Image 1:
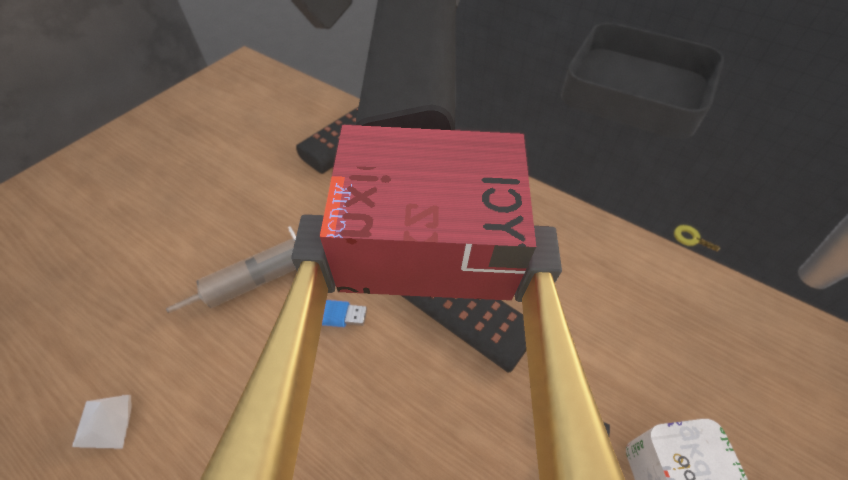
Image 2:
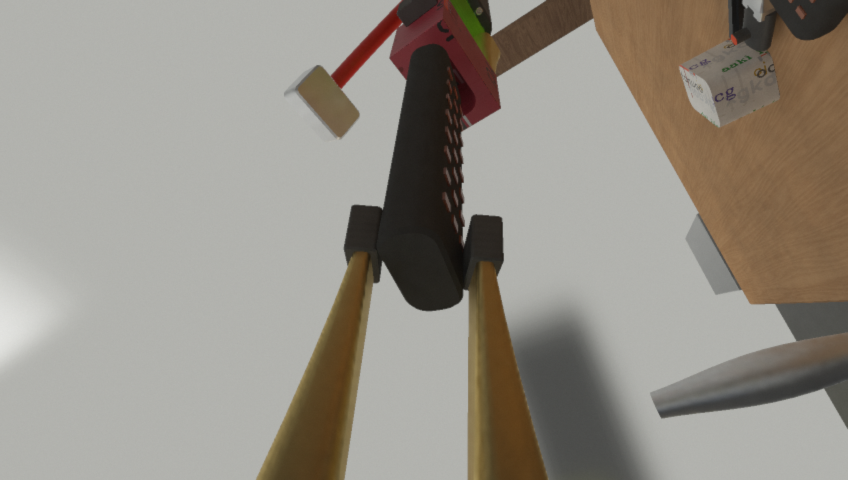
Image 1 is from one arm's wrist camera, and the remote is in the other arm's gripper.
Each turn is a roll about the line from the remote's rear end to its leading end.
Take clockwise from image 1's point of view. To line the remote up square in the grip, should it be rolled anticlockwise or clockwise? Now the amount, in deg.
22° anticlockwise
